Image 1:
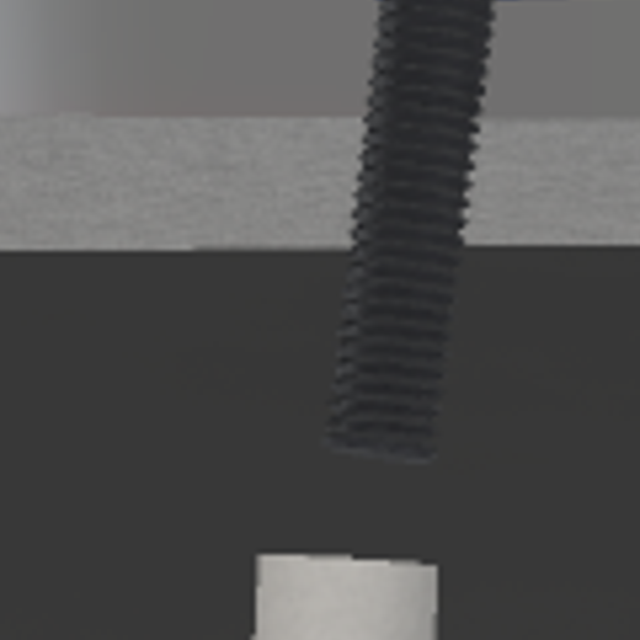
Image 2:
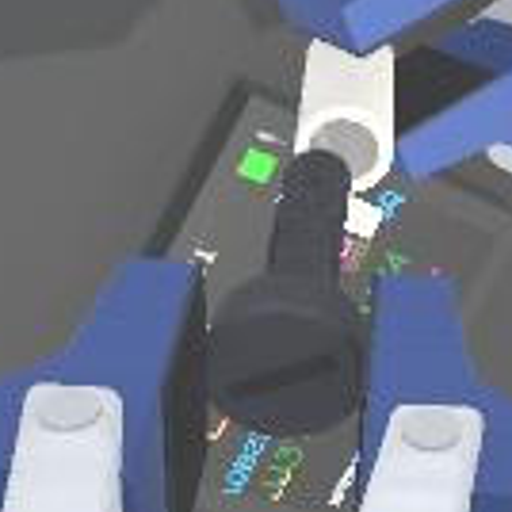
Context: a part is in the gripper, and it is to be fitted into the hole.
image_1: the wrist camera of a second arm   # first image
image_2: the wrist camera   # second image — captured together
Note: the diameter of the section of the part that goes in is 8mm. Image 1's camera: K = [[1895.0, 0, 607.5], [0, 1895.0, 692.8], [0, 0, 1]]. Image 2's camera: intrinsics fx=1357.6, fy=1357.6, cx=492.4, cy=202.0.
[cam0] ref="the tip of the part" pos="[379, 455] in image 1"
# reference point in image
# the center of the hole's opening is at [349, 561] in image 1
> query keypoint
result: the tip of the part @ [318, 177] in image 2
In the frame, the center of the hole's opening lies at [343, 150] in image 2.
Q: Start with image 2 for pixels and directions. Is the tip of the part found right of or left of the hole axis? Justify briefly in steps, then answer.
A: Tip at [318, 177], hole at [343, 150]
Gap along the axis ≈ 7.4 mm
Pushed straight in, it lands at [321, 147]
Its miss has a component of 22.4 px left
Scale that way ≈ 8.27 px/mm
Offset = 22.4 / 8.27 = 2.7 mm
So: left
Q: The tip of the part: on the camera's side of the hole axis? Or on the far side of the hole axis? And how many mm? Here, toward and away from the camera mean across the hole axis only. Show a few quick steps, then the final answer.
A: Image 2: tip at [318, 177], hole at [343, 150]
Image 1: tip at [379, 455], hole at [349, 561]
Let g be the gap along the axis, d the offset away from image 2's camera, and s the offset to the right in image 2
s ≈ -2.7 mm
In image 2 it looks 3.3 mm out along the axis: 0.49 g + 0.87 d + 0.01 s = 3.3
In image 1 it looks 7.3 mm out along the axis: 1.0 g - 0.02 d + 0.03 s = 7.3
Solving: g = 7.4 mm, d = -0.3 mm
So: camera's side, 0.3 mm
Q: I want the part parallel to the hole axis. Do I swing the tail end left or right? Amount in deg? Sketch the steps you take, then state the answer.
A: Tip at [318, 177]
30 mm back along its center line: [294, 314]
If it were straight, that would be at [303, 331]
The difference has a component of 10.4 px left
At about 10.32 px/mm, that's 10.4 / 10.32 = 1.0 mm
Its tail end leans asin(1.0 / 30) = 2° that way, so its tip points right
So: right, 2°
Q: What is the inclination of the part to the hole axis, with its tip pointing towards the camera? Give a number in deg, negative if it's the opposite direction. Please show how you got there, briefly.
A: Tip at [318, 177]
30 mm back along its center line: [294, 314]
If it were straight, that would be at [303, 331]
The difference has a component of 15.9 px towards the camera
At about 8.27 px/mm, that's 15.9 / 8.27 = 1.9 mm
Its tail end leans asin(1.9 / 30) = 4° that way, so its tip points away from the camera
So: -4
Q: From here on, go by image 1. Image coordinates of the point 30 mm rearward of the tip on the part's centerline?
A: [437, 11]
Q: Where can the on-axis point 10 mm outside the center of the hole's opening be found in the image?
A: [357, 410]
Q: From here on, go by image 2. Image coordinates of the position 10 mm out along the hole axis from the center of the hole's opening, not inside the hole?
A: [340, 192]
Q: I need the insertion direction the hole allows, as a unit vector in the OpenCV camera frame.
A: [-0.06, -0.52, 0.85]
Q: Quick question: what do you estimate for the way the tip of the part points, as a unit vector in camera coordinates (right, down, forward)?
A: [-0.03, -0.46, 0.89]
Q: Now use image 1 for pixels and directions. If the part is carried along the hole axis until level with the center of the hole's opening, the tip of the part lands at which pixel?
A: [373, 563]
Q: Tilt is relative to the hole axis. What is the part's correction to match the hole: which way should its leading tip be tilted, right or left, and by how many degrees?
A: Right, 4 degrees
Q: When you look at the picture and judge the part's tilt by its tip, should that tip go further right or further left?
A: The tip should go further right.
